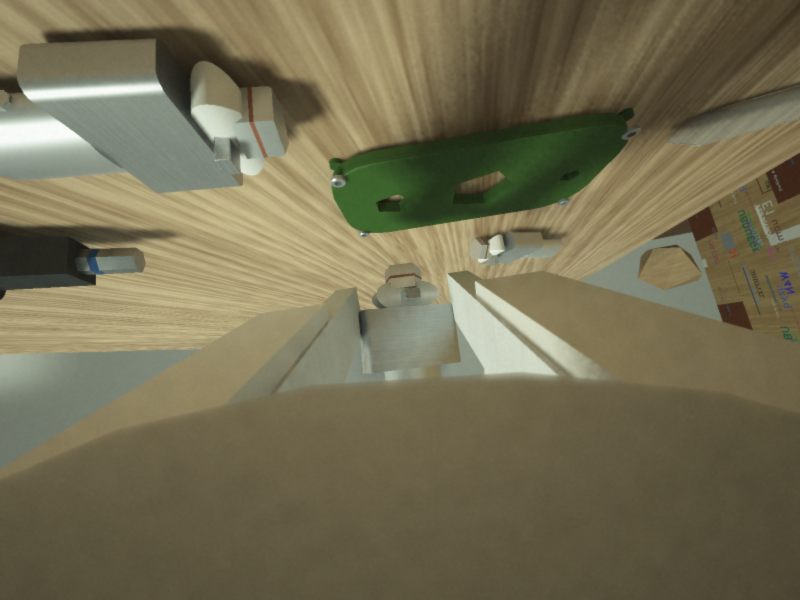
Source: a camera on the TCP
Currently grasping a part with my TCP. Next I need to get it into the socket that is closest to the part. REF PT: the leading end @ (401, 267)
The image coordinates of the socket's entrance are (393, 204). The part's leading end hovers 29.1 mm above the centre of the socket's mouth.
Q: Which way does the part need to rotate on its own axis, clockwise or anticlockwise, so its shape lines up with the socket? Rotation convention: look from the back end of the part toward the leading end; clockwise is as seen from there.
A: Anticlockwise
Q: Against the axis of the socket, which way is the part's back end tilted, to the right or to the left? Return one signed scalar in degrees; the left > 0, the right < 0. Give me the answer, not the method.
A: 2
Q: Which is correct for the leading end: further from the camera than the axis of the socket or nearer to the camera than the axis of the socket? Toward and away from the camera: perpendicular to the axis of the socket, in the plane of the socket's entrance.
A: Further
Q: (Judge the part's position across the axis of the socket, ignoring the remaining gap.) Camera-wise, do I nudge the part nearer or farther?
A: nearer
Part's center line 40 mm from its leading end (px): (411, 359)
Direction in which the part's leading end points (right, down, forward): [-0.11, -0.98, 0.18]
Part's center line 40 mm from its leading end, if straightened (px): (415, 359)
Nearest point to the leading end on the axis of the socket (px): (402, 266)
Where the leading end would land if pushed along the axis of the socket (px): (392, 207)
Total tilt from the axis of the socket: 2°
